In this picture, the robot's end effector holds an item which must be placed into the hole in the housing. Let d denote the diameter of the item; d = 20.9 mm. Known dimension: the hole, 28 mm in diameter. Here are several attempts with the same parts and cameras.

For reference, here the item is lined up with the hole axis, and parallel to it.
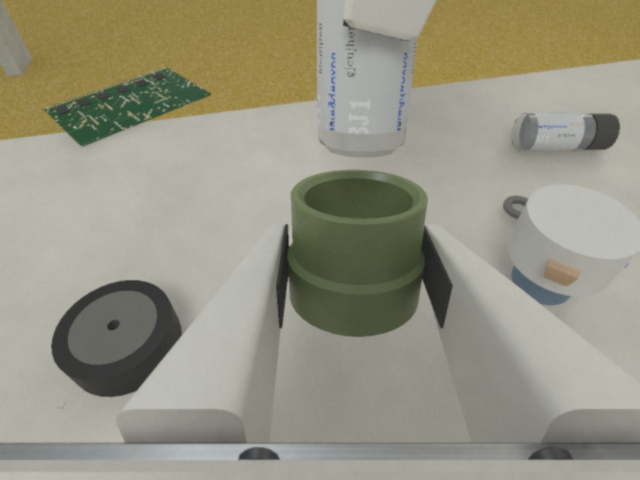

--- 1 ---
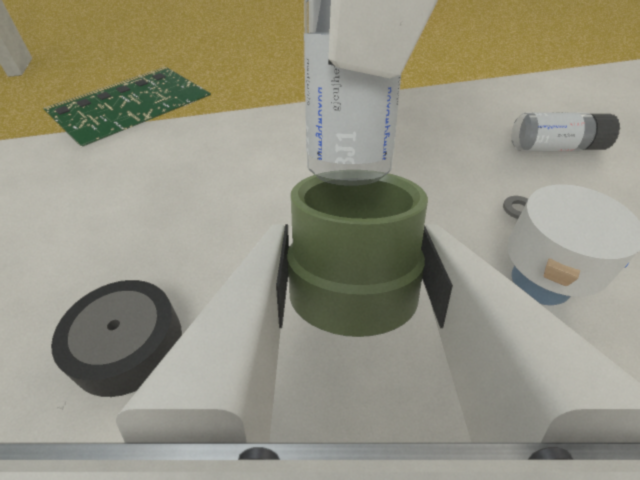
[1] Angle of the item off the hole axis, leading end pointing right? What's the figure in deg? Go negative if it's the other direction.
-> 0
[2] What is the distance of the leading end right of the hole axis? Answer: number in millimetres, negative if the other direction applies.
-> -2.6
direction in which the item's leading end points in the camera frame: [0.00, 0.87, 0.49]

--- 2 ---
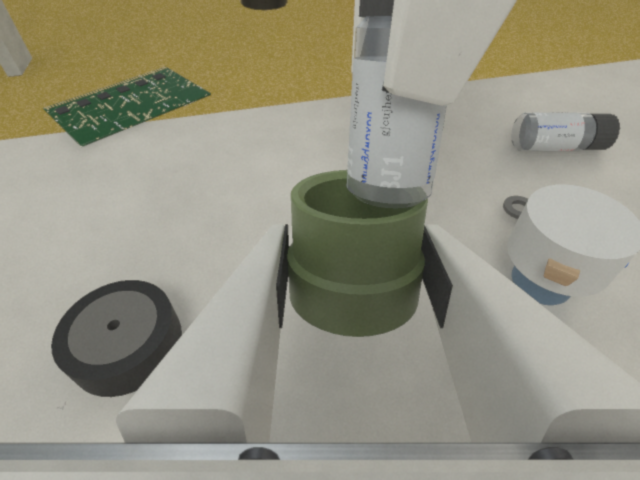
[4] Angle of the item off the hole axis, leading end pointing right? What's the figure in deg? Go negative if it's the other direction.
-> -1
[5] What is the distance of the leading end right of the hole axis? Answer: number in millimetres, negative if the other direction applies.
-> +7.5
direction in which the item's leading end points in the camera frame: [-0.02, 0.88, 0.47]

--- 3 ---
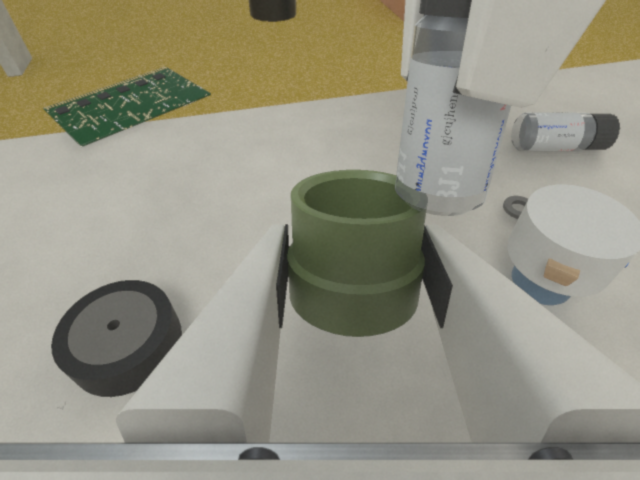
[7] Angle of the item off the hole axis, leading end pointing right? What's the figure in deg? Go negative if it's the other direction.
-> -1
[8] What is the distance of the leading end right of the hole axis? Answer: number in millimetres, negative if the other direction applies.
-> +19.5
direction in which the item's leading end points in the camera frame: [0.00, 0.83, 0.56]

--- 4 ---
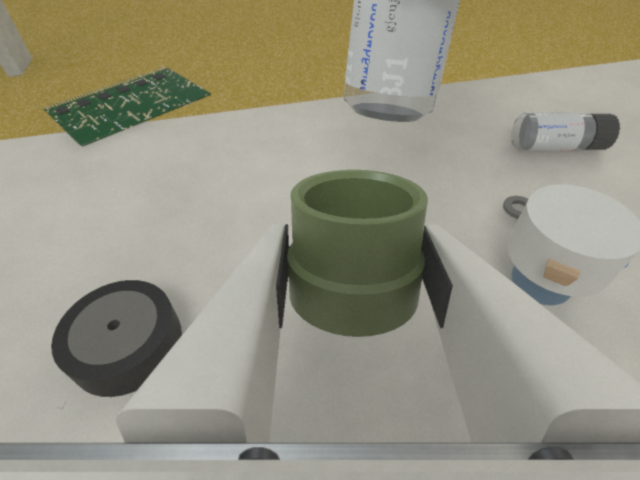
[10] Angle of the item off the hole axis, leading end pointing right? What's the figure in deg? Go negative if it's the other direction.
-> -5
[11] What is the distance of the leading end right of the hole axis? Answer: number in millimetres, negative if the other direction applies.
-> +5.6
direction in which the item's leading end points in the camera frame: [-0.08, 0.85, 0.53]

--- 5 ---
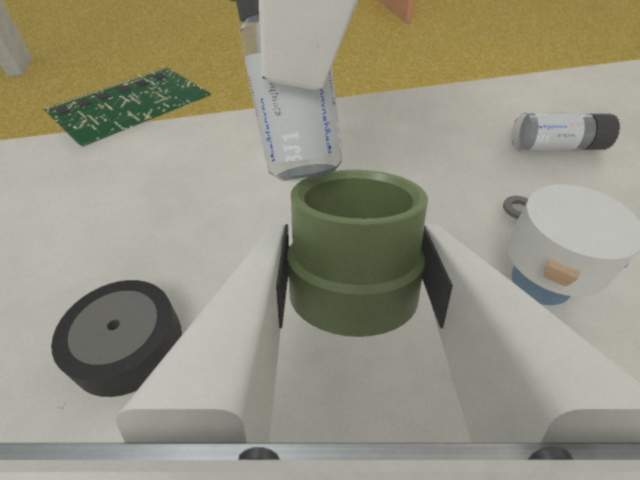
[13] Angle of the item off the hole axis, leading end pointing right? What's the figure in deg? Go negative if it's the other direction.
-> +8
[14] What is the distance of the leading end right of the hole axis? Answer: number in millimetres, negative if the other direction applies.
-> -14.0
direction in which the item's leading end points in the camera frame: [0.14, 0.90, 0.40]

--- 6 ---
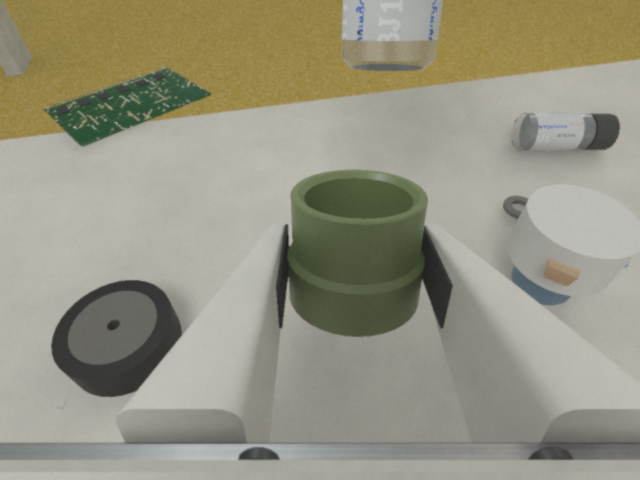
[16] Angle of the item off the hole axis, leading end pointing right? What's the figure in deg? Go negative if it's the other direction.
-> 0
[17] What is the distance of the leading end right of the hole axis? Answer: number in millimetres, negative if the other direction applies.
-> +5.0
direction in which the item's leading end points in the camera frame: [0.00, 0.87, 0.48]

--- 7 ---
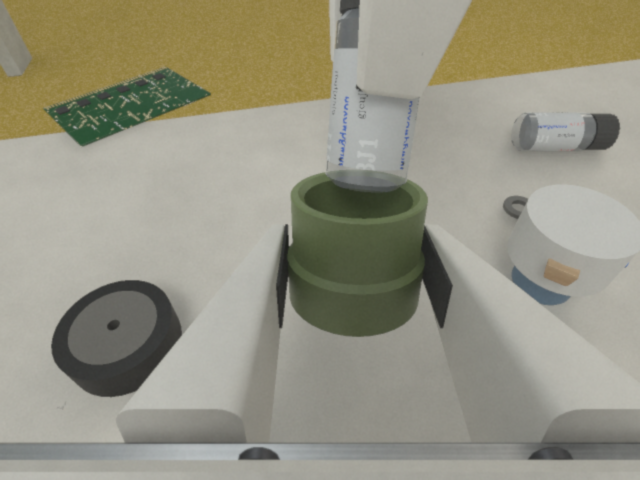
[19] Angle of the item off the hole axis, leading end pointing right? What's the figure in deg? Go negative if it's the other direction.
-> -3
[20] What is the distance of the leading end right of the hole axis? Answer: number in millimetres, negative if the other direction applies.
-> +1.6
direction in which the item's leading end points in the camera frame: [-0.07, 0.92, 0.38]
